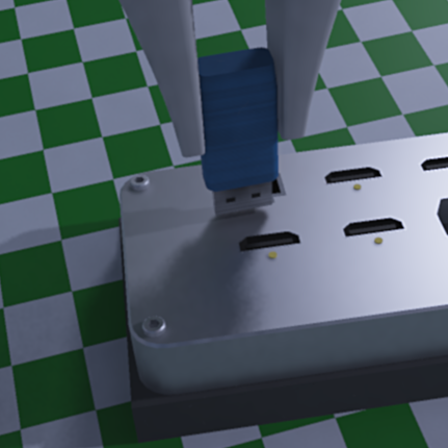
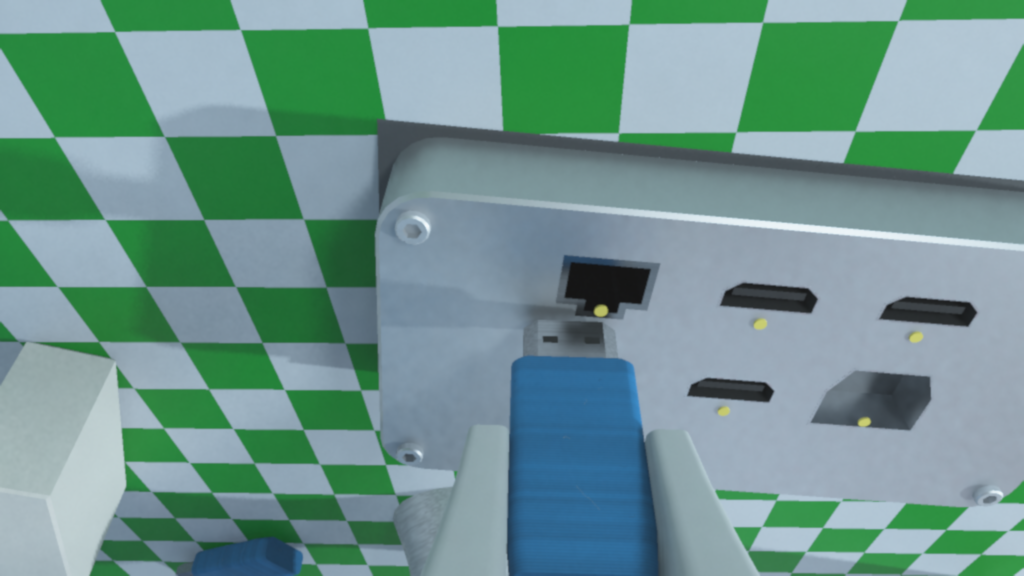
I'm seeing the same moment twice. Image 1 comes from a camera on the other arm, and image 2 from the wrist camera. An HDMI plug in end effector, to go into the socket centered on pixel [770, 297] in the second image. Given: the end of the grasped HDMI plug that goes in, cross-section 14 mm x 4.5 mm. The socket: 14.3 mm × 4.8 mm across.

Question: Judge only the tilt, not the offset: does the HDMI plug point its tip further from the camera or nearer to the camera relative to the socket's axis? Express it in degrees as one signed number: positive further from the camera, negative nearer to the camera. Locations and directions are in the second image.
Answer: -3

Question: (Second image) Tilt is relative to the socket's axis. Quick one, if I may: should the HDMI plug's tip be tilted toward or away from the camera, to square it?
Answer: Away

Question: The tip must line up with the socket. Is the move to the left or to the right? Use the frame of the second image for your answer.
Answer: Right

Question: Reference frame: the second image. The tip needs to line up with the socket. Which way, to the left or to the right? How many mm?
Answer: 30.4 mm right

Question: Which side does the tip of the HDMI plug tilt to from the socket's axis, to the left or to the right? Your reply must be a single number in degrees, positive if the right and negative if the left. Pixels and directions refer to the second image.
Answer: 1

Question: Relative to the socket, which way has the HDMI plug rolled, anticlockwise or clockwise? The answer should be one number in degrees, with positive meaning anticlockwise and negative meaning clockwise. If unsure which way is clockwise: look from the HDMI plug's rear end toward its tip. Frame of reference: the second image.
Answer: 4

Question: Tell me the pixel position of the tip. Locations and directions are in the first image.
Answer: (242, 204)

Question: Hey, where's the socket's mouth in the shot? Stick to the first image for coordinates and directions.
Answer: (352, 174)

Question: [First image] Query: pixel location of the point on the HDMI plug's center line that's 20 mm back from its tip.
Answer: (238, 139)

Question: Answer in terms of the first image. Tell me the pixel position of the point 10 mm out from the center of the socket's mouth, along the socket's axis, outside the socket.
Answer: (353, 142)

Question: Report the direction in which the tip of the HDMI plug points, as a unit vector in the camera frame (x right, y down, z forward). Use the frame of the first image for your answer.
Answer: [0.05, 0.70, 0.71]

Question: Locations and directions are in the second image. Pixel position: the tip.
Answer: (569, 330)

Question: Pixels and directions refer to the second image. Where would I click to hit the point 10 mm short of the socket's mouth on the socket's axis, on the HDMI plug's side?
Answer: (789, 343)

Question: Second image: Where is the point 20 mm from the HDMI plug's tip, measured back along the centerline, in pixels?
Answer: (574, 436)

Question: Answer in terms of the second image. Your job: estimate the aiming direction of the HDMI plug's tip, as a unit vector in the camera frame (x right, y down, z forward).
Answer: [0.02, -0.66, 0.75]

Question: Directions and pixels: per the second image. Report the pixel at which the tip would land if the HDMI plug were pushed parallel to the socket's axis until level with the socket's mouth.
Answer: (568, 321)

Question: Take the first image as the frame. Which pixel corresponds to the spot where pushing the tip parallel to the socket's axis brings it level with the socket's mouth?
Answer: (242, 210)

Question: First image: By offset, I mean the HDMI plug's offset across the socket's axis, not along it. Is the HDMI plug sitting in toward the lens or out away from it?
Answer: in
